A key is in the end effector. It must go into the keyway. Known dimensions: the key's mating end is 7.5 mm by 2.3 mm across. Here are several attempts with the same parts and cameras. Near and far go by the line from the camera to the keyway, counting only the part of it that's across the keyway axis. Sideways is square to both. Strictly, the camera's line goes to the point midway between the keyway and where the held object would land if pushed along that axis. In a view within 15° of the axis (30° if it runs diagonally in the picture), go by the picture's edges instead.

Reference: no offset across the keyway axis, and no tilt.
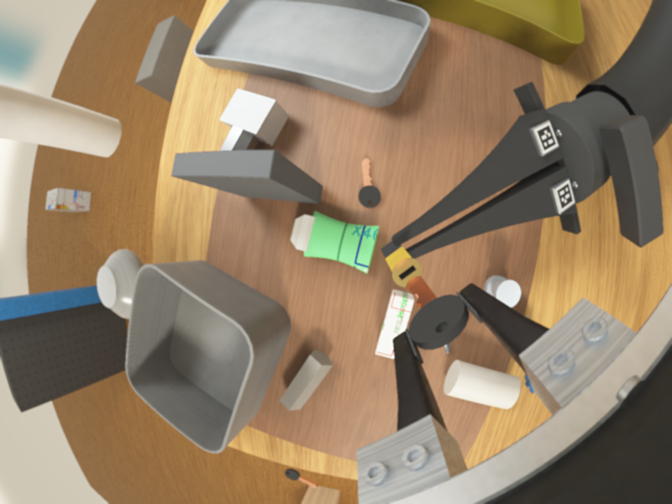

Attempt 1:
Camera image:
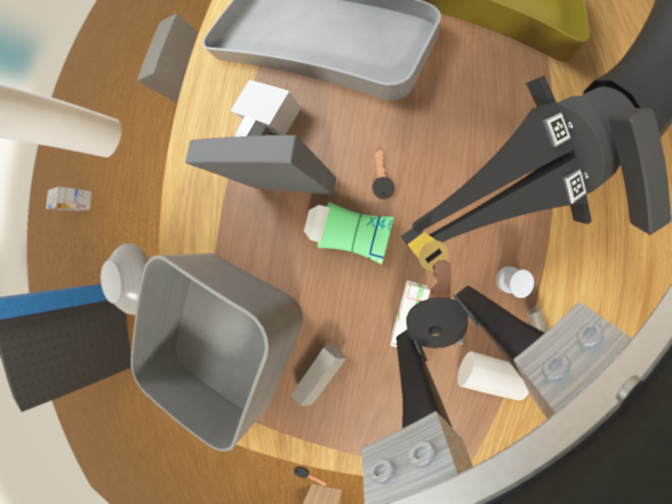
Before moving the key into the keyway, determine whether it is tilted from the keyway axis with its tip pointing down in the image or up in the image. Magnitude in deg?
Up, 15°
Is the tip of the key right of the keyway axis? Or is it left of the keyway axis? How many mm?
Left, 0.7 mm
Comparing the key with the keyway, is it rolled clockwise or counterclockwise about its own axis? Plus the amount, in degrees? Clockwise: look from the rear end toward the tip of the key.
Clockwise, 26°
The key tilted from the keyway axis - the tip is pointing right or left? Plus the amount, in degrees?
Right, 19°
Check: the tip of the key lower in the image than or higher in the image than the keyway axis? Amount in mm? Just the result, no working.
Higher, 1.0 mm
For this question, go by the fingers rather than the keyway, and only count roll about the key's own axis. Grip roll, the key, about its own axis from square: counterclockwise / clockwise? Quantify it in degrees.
Clockwise, 26°

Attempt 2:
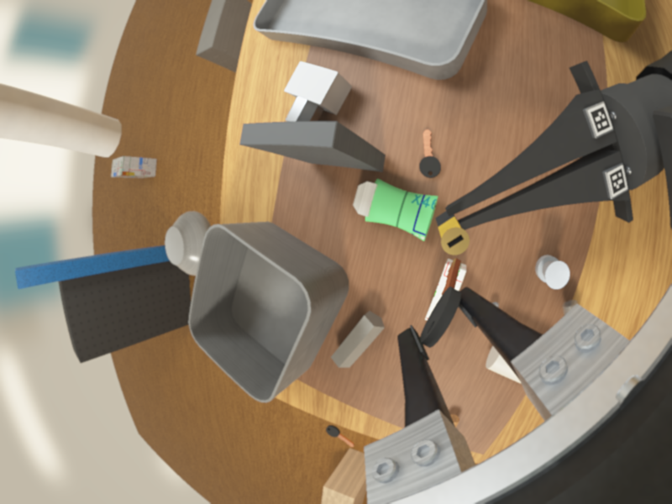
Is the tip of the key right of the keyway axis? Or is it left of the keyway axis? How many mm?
Left, 3.3 mm
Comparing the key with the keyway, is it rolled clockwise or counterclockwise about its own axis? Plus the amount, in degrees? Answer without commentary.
Counterclockwise, 32°
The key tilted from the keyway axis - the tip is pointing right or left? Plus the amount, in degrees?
Right, 16°
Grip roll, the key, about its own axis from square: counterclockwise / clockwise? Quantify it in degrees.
Counterclockwise, 30°

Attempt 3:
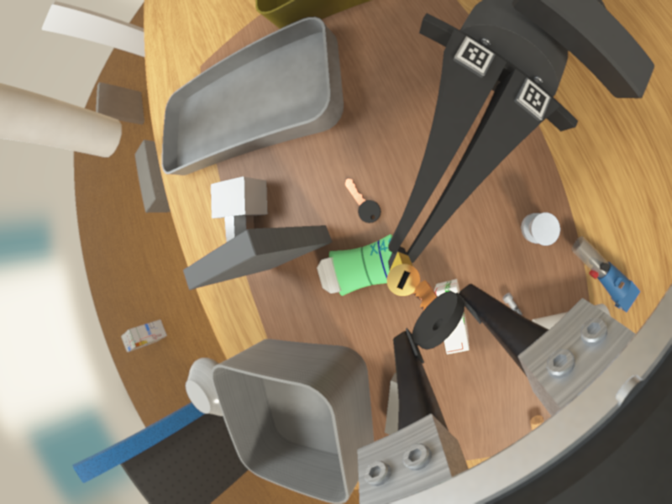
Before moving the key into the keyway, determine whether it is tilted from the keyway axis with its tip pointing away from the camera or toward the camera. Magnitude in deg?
Away, 2°
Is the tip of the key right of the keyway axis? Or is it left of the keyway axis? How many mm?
Right, 5.3 mm
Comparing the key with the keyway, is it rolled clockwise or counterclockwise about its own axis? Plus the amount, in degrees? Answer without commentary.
Clockwise, 17°
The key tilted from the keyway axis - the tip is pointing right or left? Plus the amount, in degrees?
Left, 2°
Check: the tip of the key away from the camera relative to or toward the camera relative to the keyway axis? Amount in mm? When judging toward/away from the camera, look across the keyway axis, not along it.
Away, 5.1 mm
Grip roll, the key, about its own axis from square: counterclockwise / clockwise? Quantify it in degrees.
Counterclockwise, 14°

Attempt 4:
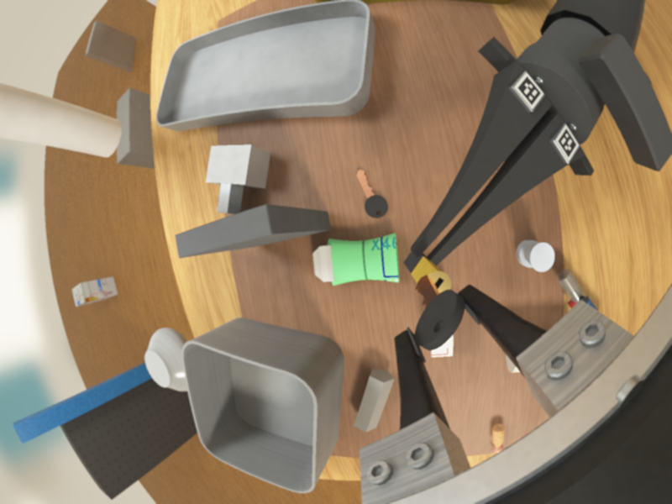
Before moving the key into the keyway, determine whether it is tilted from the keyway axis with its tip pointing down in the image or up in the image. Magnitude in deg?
Down, 1°
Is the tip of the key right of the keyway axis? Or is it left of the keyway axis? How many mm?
Left, 7.2 mm
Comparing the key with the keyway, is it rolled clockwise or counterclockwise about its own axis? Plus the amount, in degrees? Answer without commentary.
Clockwise, 1°
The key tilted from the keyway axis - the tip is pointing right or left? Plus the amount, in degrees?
Right, 6°
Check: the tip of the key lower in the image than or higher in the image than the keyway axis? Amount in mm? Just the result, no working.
Higher, 3.1 mm
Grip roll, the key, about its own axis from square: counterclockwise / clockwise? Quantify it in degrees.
Counterclockwise, 19°

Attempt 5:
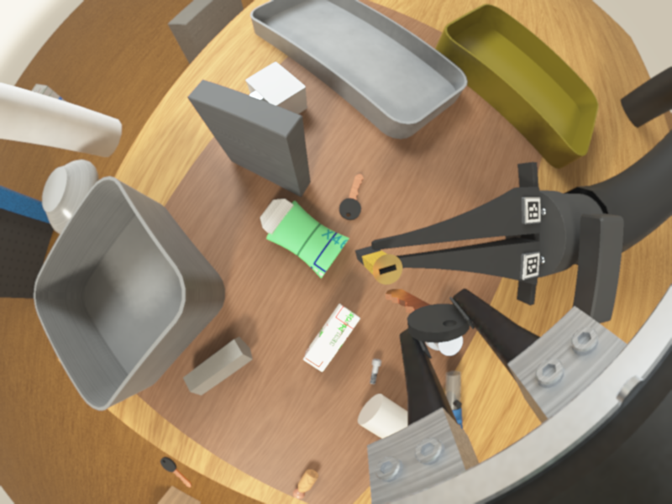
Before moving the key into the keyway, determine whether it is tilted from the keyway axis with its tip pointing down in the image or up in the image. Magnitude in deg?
Down, 2°
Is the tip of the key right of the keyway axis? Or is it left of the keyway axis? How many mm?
Left, 2.3 mm
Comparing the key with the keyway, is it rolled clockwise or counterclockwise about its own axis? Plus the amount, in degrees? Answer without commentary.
Clockwise, 5°
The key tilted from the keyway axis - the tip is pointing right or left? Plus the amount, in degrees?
Left, 8°
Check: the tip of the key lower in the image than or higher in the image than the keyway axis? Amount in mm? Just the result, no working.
Lower, 6.5 mm
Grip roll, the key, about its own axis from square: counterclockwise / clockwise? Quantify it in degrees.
Clockwise, 30°

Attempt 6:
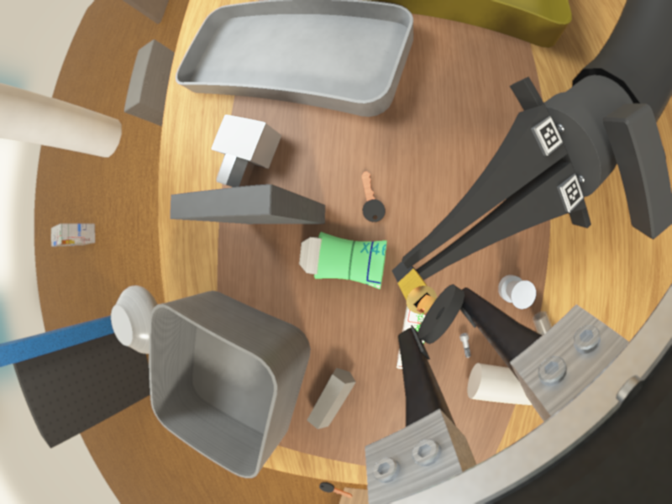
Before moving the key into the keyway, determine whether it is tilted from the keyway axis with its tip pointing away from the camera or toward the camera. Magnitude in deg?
Away, 21°
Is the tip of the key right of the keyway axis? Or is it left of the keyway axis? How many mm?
Left, 0.6 mm
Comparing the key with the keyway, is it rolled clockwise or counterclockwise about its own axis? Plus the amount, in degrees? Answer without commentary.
Counterclockwise, 12°
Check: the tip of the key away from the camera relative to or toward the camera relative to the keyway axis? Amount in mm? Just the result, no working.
Toward, 1.3 mm
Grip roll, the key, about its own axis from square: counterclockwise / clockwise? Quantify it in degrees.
Counterclockwise, 21°

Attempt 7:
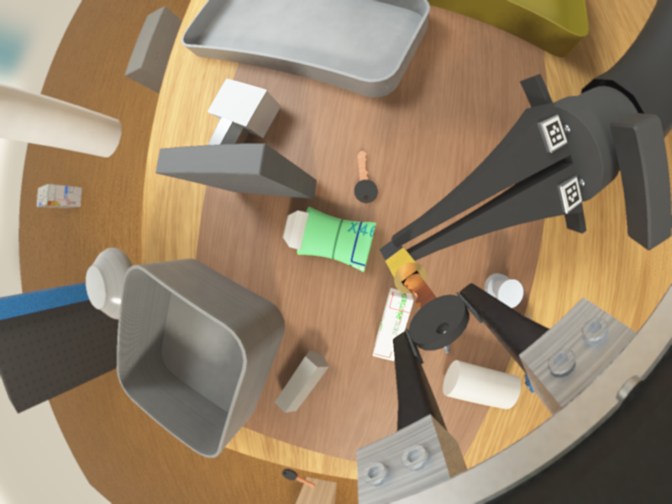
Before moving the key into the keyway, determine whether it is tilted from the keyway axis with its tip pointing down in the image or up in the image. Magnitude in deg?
0°
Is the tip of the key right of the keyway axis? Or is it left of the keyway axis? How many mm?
0.0 mm
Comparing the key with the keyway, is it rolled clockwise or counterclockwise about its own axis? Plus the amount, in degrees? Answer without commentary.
0°
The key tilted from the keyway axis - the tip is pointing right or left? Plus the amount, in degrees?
0°
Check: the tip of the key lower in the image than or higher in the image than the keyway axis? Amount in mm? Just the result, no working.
0.0 mm
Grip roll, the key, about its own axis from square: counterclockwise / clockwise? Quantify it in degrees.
0°
